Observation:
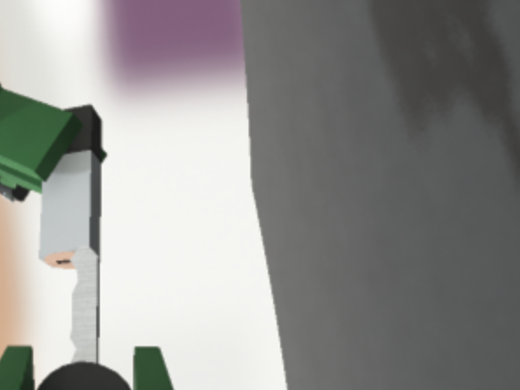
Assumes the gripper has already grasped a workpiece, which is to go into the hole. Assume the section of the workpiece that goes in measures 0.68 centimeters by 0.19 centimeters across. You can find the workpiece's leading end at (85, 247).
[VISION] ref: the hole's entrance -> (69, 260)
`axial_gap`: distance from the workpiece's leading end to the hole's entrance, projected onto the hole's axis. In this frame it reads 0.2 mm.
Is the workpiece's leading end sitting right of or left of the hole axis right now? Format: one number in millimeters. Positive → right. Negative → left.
3.6

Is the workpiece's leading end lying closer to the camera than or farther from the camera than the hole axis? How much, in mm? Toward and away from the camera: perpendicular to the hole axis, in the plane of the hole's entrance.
closer, 10.1 mm

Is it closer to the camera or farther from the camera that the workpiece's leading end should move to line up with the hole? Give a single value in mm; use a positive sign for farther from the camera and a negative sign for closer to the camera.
10.1

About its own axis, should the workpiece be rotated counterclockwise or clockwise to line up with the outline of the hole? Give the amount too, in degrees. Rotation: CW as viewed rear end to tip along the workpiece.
Hard to tell from this view: somewhere between 22° clockwise and 7° counterclockwise. I'd look again from closer, or from another side.

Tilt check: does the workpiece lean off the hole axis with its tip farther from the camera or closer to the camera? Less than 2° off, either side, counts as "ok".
ok
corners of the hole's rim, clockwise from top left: (54, 260), (81, 257), (85, 260), (58, 263)
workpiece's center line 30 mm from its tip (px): (82, 375)
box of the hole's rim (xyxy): [54, 257, 85, 263]
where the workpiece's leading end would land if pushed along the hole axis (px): (85, 246)
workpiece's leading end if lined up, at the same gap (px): (69, 261)
